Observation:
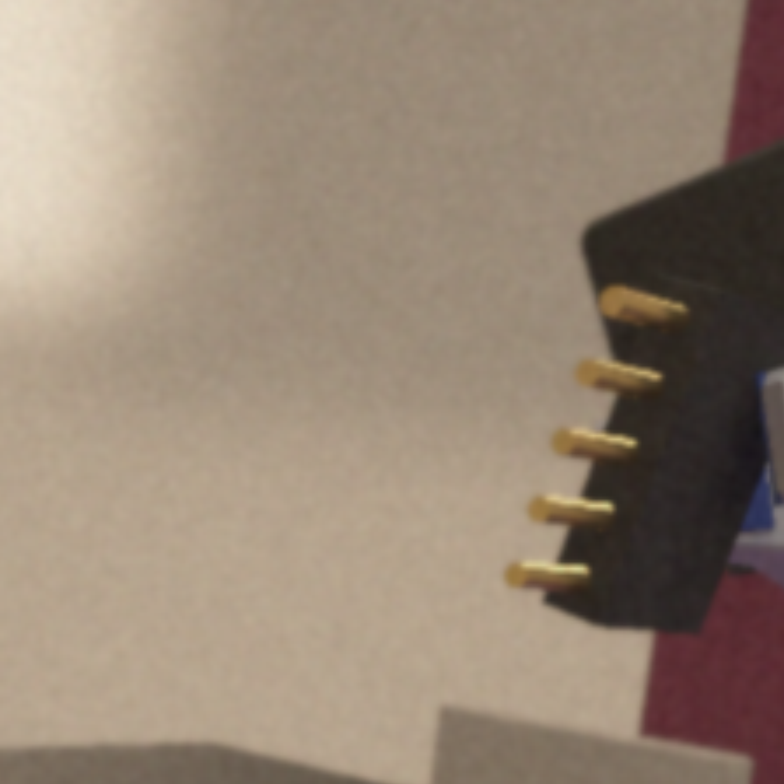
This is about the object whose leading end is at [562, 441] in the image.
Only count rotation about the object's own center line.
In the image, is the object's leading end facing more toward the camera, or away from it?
toward
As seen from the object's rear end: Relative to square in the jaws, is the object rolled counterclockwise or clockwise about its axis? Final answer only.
counterclockwise
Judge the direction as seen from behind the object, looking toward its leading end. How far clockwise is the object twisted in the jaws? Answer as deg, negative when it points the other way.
-30
